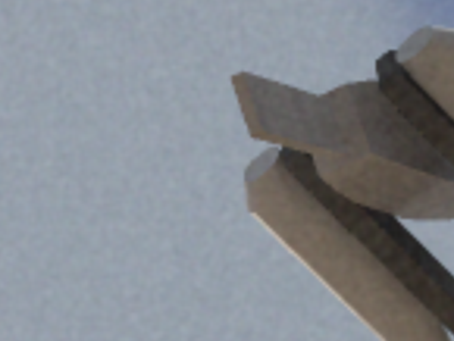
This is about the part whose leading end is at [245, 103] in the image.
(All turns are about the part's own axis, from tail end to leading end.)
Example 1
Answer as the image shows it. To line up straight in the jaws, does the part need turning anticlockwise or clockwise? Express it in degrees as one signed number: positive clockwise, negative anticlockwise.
-14
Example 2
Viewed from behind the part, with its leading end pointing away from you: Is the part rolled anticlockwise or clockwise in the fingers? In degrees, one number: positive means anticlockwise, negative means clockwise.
+14
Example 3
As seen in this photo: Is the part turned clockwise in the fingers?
yes
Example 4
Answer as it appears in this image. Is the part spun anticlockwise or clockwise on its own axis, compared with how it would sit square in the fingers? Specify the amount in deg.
14° clockwise
